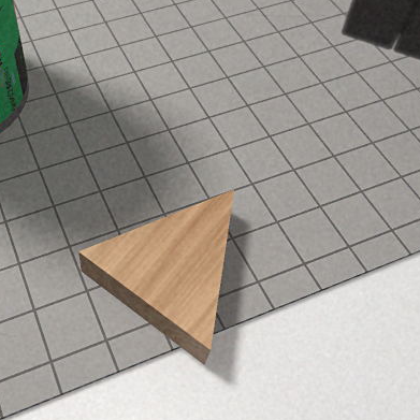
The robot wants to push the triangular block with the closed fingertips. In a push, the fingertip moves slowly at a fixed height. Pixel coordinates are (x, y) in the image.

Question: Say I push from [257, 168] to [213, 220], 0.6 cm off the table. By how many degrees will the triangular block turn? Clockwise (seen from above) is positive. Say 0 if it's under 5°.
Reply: 0
